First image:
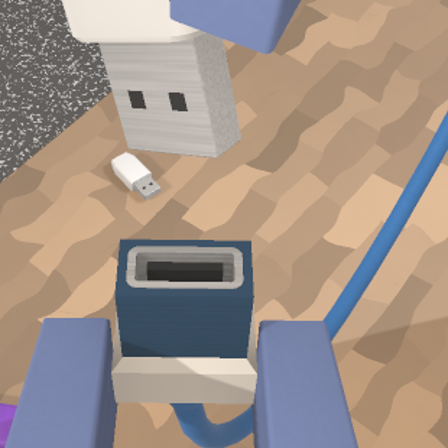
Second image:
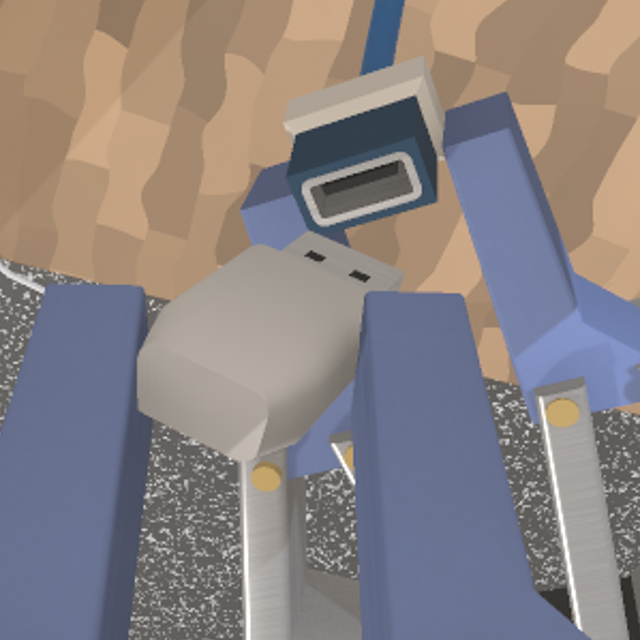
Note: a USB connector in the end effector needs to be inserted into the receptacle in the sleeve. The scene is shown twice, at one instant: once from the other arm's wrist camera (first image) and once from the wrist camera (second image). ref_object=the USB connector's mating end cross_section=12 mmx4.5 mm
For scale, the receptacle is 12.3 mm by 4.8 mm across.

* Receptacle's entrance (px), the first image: (184, 267)
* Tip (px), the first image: (183, 145)
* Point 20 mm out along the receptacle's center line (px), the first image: (184, 136)
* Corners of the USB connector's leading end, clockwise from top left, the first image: (127, 150), (153, 132), (243, 139), (217, 159)
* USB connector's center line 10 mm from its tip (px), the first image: (160, 47)
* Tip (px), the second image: (351, 267)
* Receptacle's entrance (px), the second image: (361, 189)
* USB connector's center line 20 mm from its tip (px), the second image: (275, 334)
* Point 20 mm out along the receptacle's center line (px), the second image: (351, 273)
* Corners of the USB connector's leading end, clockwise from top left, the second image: (308, 228), (406, 271), (393, 306), (298, 263)
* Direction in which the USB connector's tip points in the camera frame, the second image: [0.43, -0.36, 0.83]
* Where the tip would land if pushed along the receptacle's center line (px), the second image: (360, 189)
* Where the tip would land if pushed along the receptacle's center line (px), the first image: (184, 266)
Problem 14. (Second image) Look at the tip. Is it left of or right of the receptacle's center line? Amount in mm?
0.1 mm left
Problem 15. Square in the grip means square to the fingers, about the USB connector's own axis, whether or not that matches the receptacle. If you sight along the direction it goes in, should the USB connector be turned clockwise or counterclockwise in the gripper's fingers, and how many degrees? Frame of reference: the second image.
Counterclockwise, 14 degrees
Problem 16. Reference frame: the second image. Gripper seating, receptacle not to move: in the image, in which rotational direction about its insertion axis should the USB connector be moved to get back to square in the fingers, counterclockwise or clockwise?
Counterclockwise
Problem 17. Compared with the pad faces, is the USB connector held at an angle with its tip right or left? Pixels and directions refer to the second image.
Right
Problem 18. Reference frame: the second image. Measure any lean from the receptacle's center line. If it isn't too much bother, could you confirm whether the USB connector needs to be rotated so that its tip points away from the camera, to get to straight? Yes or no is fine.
No
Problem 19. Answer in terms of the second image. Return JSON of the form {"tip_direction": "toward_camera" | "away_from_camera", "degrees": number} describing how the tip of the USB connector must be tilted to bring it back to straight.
{"tip_direction": "toward_camera", "degrees": 9}
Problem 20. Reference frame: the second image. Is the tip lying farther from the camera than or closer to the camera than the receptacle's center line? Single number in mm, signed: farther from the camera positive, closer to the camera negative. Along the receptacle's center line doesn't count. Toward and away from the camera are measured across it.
0.0
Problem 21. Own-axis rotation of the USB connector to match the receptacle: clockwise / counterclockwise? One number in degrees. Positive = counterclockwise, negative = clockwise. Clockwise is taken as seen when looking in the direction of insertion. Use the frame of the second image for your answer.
+35
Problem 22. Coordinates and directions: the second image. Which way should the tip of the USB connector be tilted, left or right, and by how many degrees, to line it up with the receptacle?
Left, 19 degrees
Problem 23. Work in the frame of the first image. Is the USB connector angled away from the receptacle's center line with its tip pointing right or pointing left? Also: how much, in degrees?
13 deg right
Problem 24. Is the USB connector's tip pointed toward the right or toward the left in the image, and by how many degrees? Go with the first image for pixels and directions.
Toward the right, 13°
